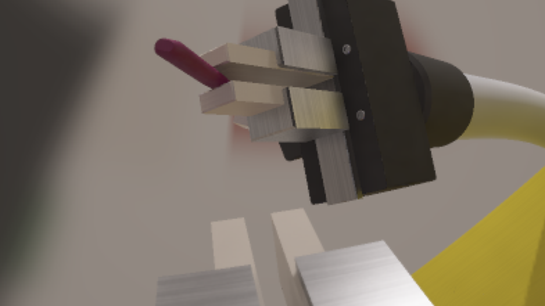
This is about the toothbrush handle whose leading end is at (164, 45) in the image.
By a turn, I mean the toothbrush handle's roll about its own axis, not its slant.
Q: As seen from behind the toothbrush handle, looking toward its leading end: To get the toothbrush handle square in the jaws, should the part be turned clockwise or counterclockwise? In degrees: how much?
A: clockwise, 25°
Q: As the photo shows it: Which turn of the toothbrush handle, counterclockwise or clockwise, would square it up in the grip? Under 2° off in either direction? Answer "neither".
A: counterclockwise
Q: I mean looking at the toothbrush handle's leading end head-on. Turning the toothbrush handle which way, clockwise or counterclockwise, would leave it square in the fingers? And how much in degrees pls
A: counterclockwise, 25°
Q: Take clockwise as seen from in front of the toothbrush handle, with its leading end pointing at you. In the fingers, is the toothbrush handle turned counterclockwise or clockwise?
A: clockwise
